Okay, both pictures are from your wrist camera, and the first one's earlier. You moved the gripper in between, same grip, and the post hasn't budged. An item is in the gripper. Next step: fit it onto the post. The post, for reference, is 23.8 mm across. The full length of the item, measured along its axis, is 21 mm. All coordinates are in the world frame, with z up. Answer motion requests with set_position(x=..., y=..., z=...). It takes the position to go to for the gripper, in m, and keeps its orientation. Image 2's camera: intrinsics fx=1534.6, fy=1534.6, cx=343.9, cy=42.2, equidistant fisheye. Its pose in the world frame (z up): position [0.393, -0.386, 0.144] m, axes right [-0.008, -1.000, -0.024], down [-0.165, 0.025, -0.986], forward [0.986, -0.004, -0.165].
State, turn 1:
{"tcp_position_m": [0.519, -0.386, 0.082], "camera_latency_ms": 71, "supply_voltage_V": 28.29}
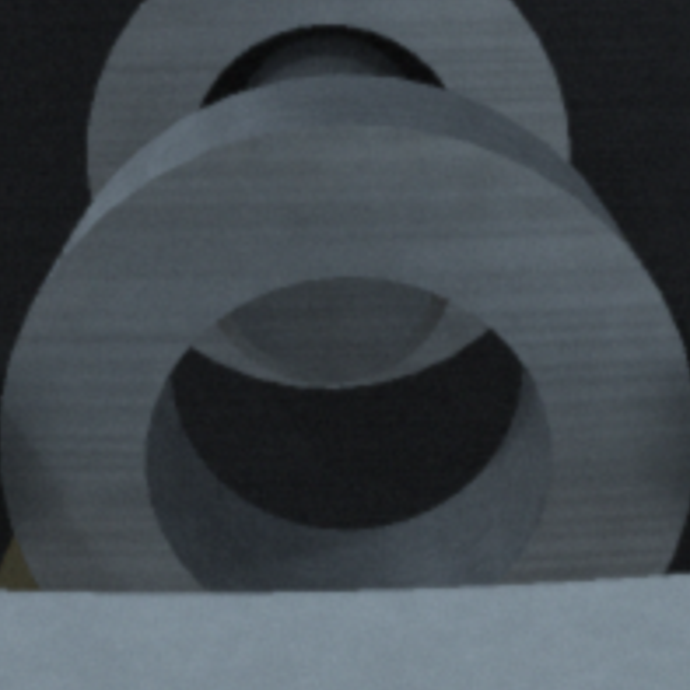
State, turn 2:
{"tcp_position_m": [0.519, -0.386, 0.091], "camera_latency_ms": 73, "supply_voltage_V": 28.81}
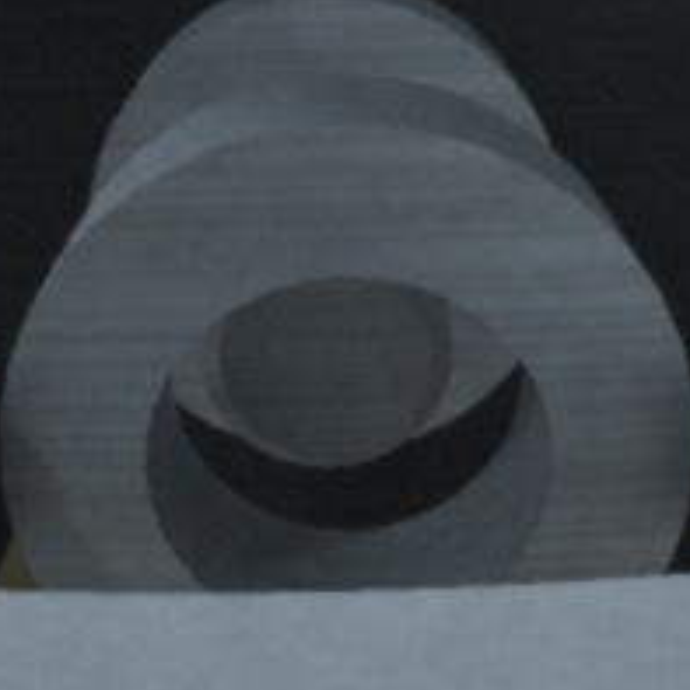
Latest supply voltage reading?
28.81 V

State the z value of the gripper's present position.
0.091 m

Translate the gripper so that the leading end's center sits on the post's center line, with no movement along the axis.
set_position(x=0.519, y=-0.384, z=0.092)

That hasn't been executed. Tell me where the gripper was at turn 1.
[0.519, -0.386, 0.082]
